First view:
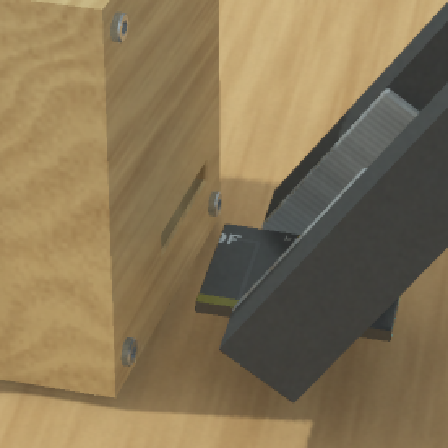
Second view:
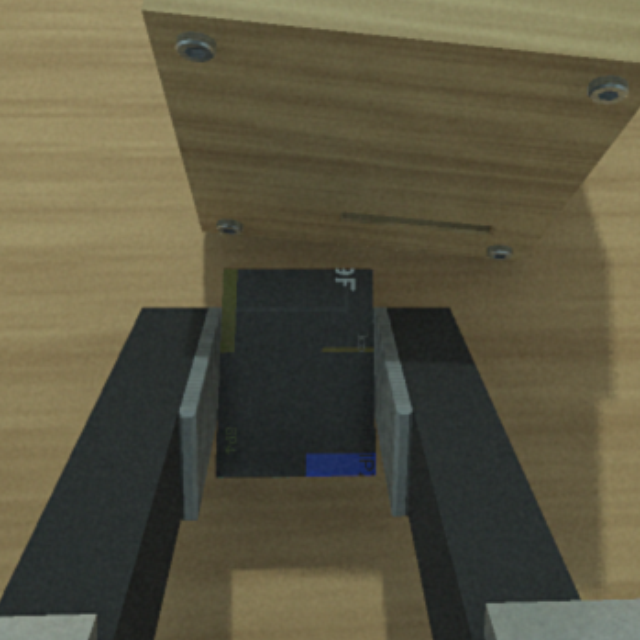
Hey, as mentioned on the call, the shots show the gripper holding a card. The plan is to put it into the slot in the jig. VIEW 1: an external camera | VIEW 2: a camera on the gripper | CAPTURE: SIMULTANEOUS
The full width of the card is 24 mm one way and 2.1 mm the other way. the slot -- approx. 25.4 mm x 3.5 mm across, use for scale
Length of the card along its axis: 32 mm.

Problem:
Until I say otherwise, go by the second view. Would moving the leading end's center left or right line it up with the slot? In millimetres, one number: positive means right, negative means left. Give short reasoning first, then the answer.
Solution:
Leading end at (298, 269), slot at (417, 223)
Gap along the axis ≈ 10.5 mm
Pushed straight in, it lands at (305, 210)
Its miss has a component of 113.3 px left
Scale that way ≈ 5.93 px/mm
Offset = 113.3 / 5.93 = 19.1 mm
So: 19.1
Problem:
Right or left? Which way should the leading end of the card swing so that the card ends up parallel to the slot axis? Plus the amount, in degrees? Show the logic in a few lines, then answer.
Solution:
Leading end at (298, 269)
30 mm back along its center line: (296, 463)
If it were straight, that would be at (277, 461)
The difference has a component of 17.7 px right
At about 6.67 px/mm, that's 17.7 / 6.67 = 2.7 mm
Its rear end leans asin(2.7 / 30) = 5° that way, so its leading end points left
So: 5 degrees right
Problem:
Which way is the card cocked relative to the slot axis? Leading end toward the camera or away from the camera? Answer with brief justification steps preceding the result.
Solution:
If it were straight, the card would be seen about 72° from end-on
It's seen about 76° from end-on
Its rear end leans 76 - 72 = 4° away from the camera, so its leading end points toward the camera
So: toward
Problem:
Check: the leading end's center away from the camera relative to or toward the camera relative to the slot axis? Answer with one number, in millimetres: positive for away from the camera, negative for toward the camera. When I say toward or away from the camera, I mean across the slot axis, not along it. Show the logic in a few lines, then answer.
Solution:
The second view: leading end at (298, 269), slot at (417, 223)
The first view: leading end at (210, 266), slot at (184, 206)
Let g be the gap along the axis, d the offset away from the second view's camera, and s the offset to the right in the second view
s ≈ -19.1 mm
In the second view it looks 8.5 mm out along the axis: 0.93 g + 0.36 d + 0.02 s = 8.5
In the first view it looks 9.1 mm across the axis (down is positive): 0.82 d - 0.57 s = 9.1
Solving: g = 10.4 mm, d = -2.2 mm
So: -2.2
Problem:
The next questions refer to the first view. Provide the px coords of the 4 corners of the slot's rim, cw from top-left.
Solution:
(205, 162), (206, 179), (162, 253), (161, 235)
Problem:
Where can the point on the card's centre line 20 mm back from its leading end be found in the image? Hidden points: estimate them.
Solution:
(328, 284)
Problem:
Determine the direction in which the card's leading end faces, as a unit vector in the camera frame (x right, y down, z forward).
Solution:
[-0.99, -0.14, 0.09]
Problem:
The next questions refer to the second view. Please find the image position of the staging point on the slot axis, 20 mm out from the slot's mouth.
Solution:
(411, 339)
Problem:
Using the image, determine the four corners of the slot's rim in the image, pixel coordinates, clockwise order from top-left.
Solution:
(343, 213), (493, 227), (489, 234), (342, 220)
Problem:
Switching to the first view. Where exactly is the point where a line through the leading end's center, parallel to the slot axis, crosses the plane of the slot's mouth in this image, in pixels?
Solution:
(149, 257)
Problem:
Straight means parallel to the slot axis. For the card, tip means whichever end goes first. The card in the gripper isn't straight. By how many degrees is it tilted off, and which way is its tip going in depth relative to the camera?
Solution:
6°, tip toward the camera
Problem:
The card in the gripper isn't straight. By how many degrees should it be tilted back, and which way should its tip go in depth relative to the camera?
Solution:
6°, tip away from the camera
